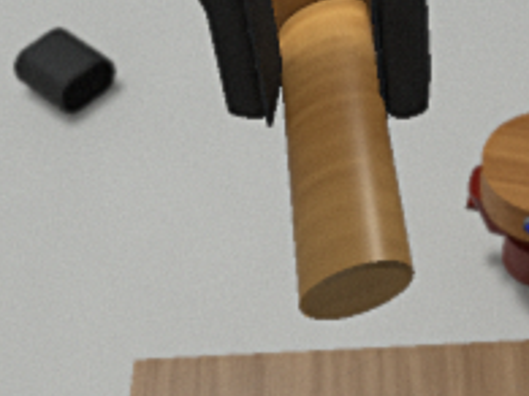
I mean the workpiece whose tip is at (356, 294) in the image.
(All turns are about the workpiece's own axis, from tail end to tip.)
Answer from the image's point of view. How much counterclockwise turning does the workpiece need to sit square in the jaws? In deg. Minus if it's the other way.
-21
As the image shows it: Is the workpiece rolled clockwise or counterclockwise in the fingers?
Counterclockwise
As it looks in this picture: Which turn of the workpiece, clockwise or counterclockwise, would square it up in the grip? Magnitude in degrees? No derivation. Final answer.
21° clockwise
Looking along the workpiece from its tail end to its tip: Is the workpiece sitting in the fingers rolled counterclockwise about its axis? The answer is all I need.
No
